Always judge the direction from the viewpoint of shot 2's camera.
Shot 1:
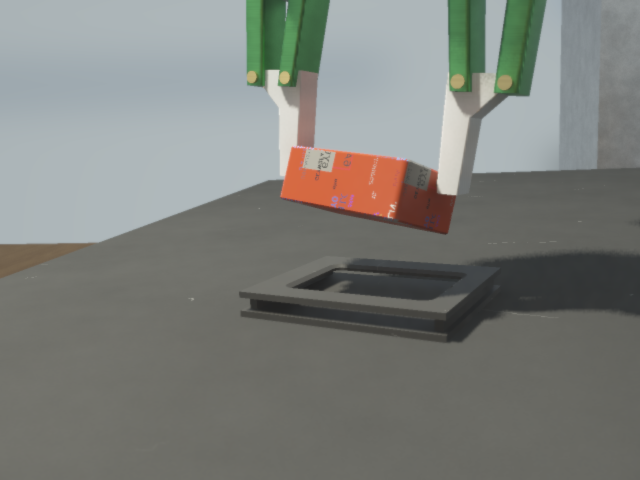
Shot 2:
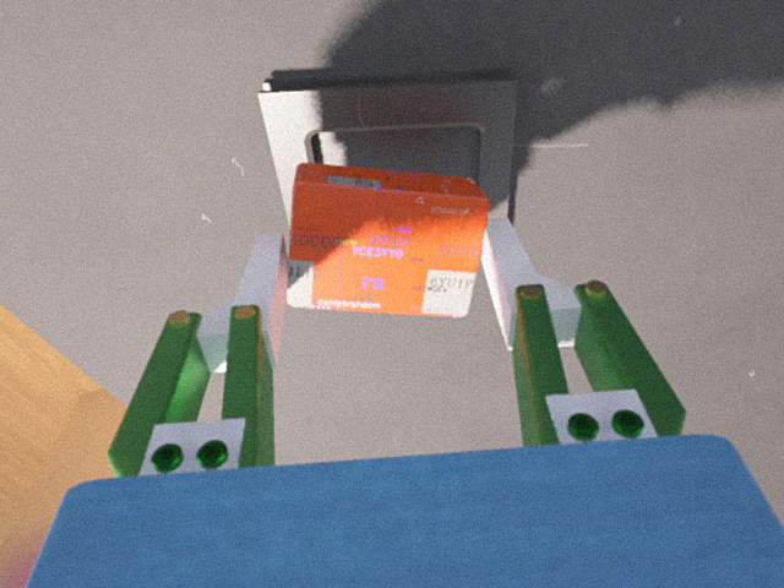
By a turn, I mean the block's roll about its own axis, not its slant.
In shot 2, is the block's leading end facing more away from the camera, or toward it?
Away

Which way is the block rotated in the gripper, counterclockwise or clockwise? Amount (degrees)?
Clockwise, 11°

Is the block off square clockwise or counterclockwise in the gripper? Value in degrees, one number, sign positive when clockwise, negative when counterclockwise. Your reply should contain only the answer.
11
